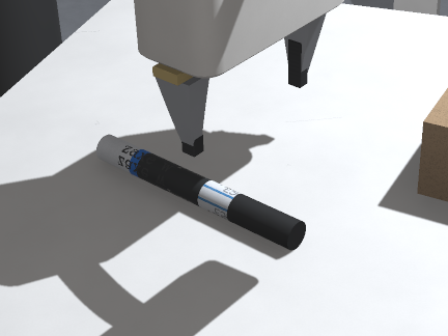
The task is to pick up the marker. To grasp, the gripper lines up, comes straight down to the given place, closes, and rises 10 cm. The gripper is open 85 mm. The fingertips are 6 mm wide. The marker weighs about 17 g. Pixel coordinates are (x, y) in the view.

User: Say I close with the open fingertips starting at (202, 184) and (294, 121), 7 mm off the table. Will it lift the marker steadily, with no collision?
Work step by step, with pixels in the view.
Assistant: Way in: a finger hits the marker at (188, 174).
Answer: No.
